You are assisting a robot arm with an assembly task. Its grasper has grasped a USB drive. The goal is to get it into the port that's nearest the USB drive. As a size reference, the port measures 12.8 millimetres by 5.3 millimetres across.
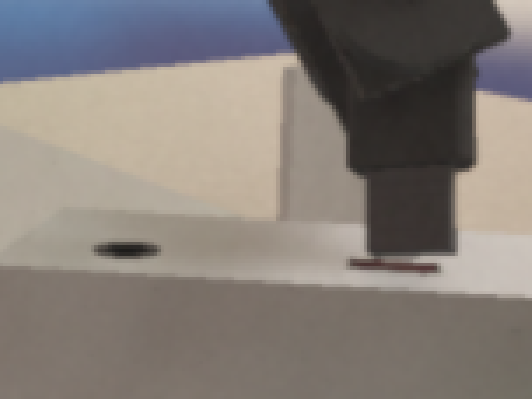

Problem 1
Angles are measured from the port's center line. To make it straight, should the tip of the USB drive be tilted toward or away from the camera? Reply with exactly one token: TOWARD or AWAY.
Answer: AWAY
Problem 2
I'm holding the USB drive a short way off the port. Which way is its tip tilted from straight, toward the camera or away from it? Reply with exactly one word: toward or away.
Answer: toward
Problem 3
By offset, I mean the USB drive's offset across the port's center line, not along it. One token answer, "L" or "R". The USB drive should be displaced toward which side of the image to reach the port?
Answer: L
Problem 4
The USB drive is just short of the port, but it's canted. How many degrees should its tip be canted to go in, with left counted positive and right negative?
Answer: +4.3°
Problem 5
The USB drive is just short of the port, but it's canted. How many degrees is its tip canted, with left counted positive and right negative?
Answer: -4.3°
